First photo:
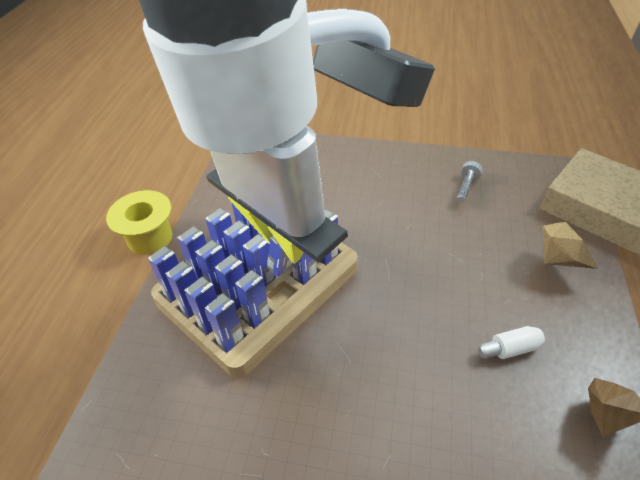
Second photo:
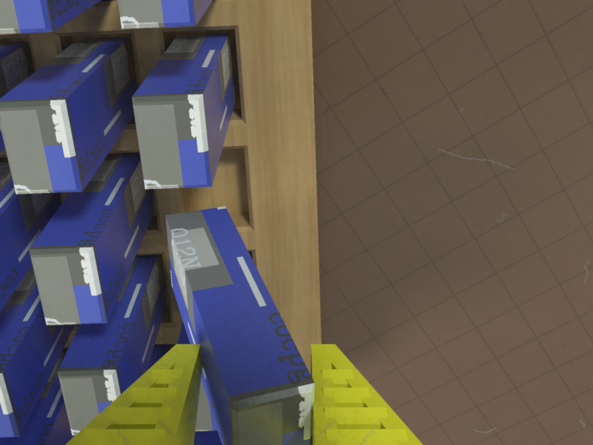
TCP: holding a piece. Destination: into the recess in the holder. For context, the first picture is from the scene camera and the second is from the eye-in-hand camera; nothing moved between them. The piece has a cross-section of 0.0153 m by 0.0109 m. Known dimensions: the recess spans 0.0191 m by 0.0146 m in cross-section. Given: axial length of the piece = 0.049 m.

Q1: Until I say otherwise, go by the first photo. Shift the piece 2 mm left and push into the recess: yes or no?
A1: No. Tilt the piece's rear end 7° left and 18° away from the camera, pivoting on its tip. Turn it 2° counterclockwise, as seen from its rear end. Then make that move, and push it straight in.

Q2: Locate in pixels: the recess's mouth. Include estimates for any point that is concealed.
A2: (281, 292)

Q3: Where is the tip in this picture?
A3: (280, 266)

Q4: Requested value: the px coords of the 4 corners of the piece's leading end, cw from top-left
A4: (268, 267), (282, 255), (291, 265), (277, 277)

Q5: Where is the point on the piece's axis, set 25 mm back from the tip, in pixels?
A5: (282, 251)

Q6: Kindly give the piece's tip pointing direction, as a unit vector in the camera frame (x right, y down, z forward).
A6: [-0.14, 0.43, 0.89]

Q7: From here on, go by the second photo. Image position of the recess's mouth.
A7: (214, 191)

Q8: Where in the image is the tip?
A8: (197, 244)

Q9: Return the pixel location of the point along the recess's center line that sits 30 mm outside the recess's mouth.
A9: (197, 255)

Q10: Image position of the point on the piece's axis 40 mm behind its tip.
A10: (256, 392)

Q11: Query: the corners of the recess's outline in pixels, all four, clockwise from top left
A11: (176, 152), (243, 149), (250, 228), (186, 230)

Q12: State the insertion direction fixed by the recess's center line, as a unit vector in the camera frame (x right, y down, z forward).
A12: [0.00, -0.44, 0.90]

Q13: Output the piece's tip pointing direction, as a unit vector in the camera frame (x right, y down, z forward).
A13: [-0.32, -0.49, 0.81]

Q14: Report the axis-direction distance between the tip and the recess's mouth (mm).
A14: 29 mm

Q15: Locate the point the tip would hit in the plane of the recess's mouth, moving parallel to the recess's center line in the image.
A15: (213, 183)

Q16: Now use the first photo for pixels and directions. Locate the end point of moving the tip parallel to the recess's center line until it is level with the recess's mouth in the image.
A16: (283, 291)
